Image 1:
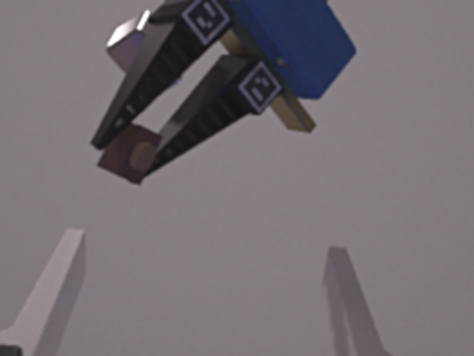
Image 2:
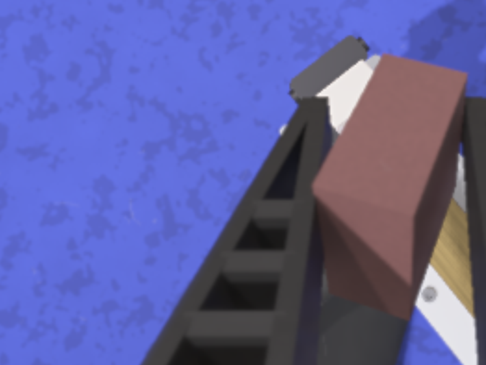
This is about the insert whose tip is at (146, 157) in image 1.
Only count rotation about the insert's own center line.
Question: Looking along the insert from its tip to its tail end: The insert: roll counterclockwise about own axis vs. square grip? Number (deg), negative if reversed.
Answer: 19
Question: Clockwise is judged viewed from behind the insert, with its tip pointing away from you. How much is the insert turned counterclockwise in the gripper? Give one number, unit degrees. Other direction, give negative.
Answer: -19
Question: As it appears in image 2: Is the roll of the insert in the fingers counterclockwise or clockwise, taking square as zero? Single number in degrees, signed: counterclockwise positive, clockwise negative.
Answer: -19
